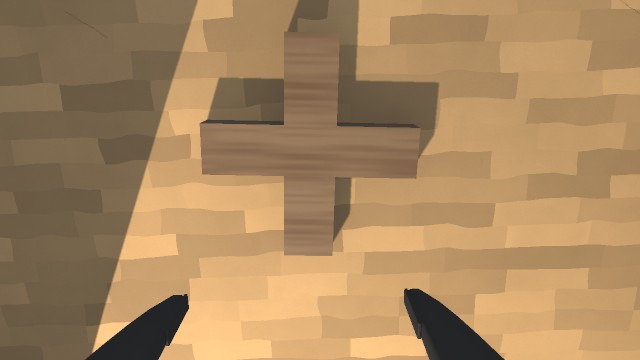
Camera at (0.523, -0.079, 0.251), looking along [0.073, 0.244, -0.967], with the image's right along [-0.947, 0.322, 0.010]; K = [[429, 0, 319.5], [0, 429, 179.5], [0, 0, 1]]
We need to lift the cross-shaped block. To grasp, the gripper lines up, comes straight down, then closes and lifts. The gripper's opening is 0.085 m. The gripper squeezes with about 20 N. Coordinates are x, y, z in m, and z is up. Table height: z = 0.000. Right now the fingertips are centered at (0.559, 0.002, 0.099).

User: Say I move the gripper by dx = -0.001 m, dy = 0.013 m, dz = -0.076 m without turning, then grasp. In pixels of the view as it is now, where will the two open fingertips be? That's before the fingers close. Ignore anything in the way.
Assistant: (236, 249) and (385, 245)

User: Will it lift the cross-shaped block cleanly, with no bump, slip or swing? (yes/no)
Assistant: no
